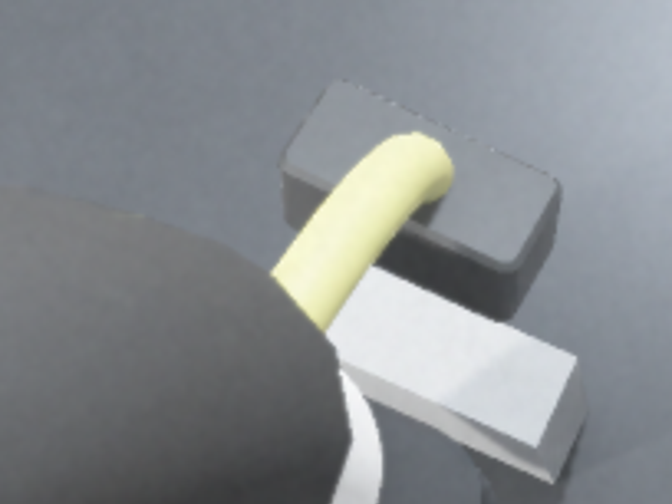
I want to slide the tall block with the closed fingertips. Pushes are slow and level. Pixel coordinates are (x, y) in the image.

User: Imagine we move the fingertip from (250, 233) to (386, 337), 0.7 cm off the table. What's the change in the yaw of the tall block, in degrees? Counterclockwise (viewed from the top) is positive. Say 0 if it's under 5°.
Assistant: 0
